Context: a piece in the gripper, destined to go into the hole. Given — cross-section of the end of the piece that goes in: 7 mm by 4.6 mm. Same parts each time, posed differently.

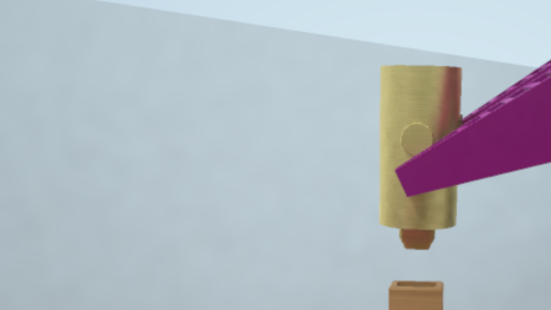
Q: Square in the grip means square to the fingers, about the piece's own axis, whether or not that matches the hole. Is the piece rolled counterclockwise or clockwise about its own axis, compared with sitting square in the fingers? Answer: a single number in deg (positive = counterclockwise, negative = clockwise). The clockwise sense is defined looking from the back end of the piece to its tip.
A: -2
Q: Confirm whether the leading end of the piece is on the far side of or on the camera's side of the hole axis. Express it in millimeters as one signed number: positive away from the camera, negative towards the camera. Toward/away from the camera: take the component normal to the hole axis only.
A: +7.6
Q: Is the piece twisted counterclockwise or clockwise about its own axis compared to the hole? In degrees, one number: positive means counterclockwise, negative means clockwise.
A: -1
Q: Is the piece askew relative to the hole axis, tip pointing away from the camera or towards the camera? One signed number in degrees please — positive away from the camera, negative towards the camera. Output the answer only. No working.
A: +6
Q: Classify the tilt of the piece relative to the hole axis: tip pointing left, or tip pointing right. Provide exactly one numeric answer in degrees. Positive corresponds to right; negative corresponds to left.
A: -1

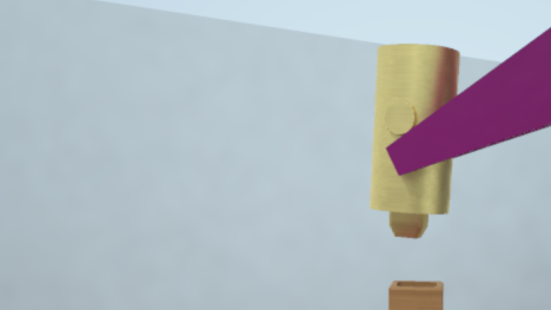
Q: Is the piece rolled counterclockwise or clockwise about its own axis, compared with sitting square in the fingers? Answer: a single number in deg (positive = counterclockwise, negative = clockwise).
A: -17
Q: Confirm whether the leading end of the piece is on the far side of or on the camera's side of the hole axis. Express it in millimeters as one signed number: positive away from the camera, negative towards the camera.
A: +3.5
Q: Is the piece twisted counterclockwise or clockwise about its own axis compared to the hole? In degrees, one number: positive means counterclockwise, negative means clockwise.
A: -17
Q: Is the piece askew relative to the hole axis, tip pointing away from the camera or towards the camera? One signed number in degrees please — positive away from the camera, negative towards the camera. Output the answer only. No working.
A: 0
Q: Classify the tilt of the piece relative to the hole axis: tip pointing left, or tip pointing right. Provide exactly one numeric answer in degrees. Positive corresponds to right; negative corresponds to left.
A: -3

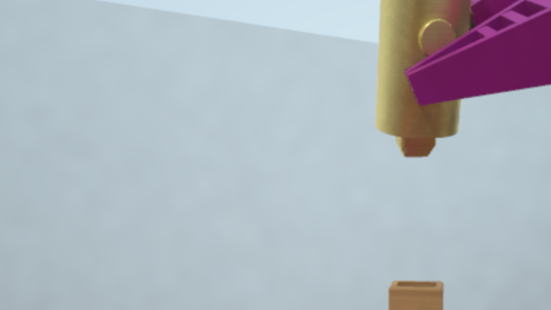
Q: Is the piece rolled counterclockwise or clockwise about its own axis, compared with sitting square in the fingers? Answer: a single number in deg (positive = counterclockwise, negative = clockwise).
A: +9
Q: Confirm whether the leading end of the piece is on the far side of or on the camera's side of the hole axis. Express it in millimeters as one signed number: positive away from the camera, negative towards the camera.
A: +2.6
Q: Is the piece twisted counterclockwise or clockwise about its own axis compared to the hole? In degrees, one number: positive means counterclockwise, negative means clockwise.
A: +21
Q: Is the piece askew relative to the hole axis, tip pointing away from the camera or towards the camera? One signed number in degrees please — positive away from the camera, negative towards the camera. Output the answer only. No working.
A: +18
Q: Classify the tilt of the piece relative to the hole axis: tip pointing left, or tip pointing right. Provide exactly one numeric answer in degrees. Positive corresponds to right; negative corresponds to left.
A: -3

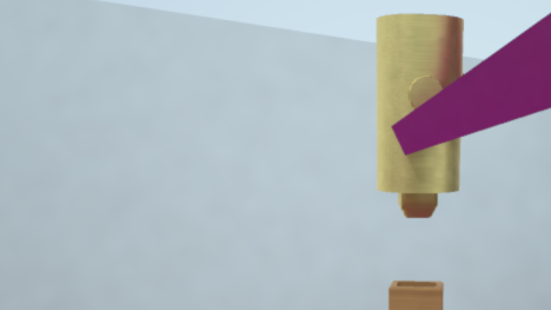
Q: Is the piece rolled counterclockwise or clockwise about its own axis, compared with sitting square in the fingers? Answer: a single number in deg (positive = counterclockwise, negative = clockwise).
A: +12
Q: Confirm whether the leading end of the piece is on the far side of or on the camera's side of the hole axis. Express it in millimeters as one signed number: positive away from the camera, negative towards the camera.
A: +0.2
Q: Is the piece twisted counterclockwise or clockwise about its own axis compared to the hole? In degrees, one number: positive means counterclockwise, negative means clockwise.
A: +12
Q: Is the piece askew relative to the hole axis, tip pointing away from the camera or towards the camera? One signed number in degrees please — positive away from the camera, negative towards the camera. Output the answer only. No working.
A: +4
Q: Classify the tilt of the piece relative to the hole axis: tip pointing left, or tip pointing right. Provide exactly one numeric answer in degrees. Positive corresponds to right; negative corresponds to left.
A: 0

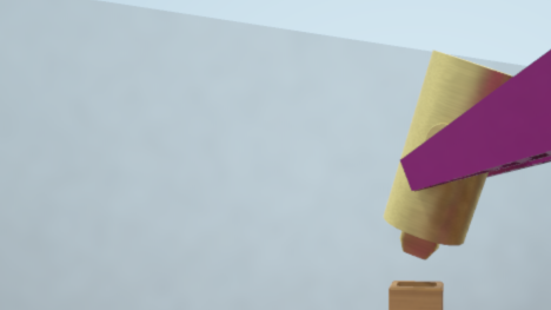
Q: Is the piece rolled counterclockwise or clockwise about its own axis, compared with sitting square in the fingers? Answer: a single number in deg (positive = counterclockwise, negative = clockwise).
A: +1
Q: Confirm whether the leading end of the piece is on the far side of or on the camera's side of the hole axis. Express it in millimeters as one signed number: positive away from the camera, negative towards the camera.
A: -3.6
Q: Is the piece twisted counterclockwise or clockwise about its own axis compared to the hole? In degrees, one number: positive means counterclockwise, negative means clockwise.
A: -11
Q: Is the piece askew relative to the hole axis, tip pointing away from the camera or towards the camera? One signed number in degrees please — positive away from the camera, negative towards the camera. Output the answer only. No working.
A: +11
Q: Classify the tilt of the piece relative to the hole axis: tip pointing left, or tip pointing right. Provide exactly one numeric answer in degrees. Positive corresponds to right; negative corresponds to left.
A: -16

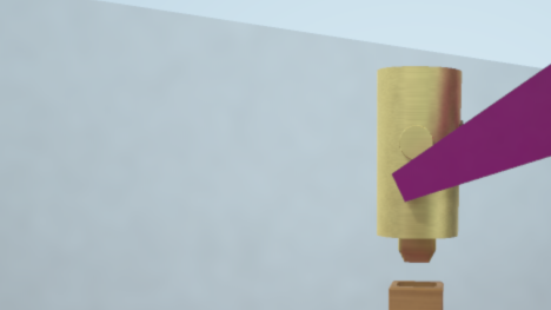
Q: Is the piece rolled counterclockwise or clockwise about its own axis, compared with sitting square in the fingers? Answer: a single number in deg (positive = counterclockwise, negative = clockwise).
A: 0
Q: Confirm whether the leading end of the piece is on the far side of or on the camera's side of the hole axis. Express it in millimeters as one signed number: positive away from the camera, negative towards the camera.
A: 0.0
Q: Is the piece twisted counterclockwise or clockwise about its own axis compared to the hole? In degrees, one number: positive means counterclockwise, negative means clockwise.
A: 0
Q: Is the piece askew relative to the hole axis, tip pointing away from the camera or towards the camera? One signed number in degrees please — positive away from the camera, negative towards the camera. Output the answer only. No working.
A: 0
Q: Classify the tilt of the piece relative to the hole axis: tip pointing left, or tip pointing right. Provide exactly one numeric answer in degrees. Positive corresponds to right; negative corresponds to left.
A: 0

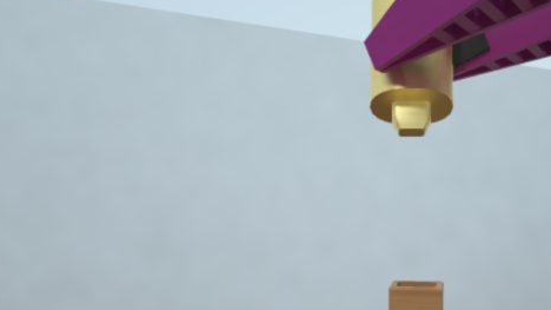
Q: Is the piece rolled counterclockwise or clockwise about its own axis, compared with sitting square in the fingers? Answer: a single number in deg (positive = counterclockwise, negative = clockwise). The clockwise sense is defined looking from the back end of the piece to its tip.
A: +24
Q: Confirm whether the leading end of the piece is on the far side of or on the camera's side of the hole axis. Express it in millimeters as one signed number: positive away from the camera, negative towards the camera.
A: -0.6
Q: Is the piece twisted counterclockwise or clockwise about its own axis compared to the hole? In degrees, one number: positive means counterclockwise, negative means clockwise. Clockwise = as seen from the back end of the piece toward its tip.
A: +3
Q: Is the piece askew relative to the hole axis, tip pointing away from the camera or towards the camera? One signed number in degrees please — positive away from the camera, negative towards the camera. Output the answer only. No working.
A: -24
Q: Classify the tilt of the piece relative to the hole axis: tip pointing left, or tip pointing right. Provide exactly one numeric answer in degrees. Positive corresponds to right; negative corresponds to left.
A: +1

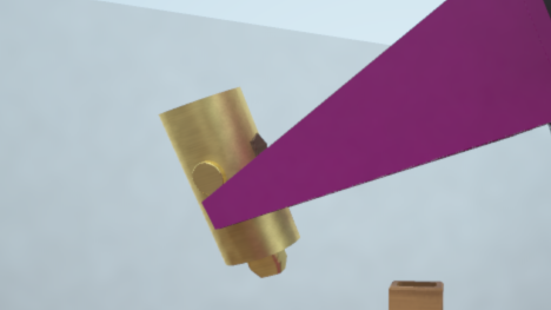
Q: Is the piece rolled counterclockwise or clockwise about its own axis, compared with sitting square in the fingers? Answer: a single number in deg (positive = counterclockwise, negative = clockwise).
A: -13
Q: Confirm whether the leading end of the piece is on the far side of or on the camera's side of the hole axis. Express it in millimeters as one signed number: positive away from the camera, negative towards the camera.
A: +7.4
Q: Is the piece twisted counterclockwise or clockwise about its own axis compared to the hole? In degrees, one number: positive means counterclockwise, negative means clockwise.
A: -11
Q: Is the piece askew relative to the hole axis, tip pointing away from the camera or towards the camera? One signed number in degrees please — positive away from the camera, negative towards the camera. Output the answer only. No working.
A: +8
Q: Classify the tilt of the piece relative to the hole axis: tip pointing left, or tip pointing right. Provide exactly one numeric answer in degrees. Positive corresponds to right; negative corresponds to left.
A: +20
